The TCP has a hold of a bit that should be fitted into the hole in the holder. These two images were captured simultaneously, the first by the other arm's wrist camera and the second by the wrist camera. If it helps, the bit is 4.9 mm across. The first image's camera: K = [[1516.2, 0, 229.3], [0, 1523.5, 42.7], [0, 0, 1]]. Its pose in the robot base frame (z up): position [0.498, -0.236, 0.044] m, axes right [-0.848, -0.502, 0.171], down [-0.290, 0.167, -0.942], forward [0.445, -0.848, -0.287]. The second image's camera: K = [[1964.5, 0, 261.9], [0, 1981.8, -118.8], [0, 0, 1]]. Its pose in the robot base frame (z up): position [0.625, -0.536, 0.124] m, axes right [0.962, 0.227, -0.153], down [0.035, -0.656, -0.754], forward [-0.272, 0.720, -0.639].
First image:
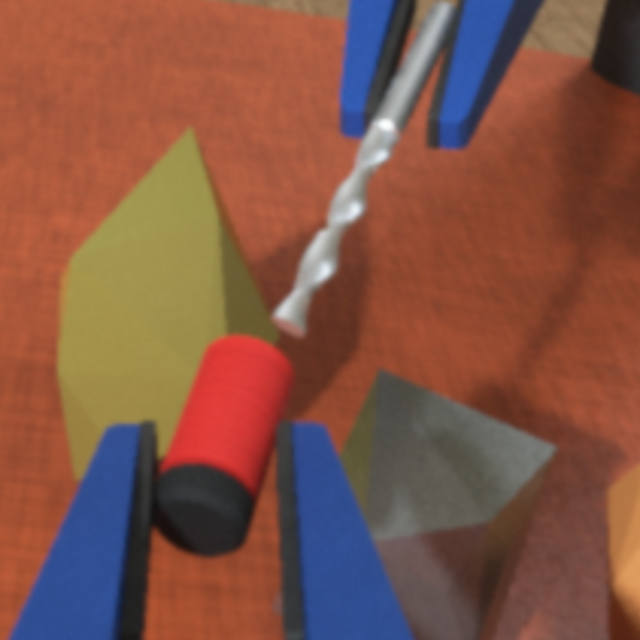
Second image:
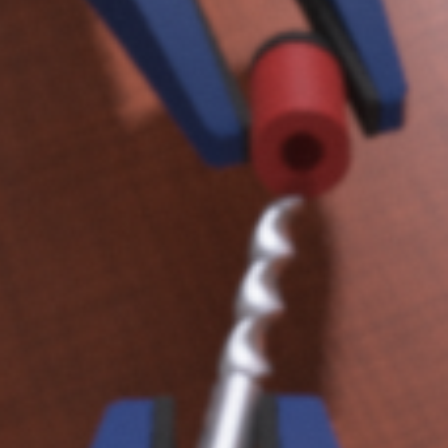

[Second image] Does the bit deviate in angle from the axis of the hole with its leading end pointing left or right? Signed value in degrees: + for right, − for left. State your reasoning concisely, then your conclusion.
Leading end at (282, 210)
30 mm back along its center line: (250, 346)
If it were straight, that would be at (292, 358)
The difference has a component of 41.1 px left
At about 10.19 px/mm, that's 41.1 / 10.19 = 4.0 mm
Its back end leans asin(4.0 / 30) = 8° that way, so its leading end points right
Answer: +8
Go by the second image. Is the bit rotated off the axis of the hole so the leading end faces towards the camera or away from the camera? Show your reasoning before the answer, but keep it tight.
Leading end at (282, 210)
30 mm back along its center line: (250, 346)
If it were straight, that would be at (292, 358)
The difference has a component of 13.7 px towards the camera
At about 8.93 px/mm, that's 13.7 / 8.93 = 1.5 mm
Its back end leans asin(1.5 / 30) = 3° that way, so its leading end points away from the camera
Answer: away
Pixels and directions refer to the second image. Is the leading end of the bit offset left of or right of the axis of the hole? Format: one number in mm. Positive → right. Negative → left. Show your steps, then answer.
Leading end at (282, 210), hole at (302, 154)
Gap along the axis ≈ 9.9 mm
Pushed straight in, it lands at (279, 169)
Its miss has a component of 23.7 px left
Scale that way ≈ 8.53 px/mm
Offset = 23.7 / 8.53 = 2.8 mm
Answer: -2.8
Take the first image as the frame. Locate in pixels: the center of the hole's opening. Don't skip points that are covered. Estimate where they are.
(248, 370)
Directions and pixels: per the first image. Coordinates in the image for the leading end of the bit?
(288, 326)
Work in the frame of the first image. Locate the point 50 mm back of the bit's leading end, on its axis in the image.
(405, 91)
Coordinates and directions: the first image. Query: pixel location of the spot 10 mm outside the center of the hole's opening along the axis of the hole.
(267, 312)
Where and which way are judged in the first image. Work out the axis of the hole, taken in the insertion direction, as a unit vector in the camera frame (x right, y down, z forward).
[-0.26, 0.57, -0.78]
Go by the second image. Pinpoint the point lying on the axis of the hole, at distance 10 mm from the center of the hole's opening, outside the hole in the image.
(306, 195)
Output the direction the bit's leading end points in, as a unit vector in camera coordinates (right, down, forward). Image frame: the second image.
[0.11, -0.28, 0.95]
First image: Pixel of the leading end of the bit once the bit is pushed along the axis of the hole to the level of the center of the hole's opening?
(270, 383)
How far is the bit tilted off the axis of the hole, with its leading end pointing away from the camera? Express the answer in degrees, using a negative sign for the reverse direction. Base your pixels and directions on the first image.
+5
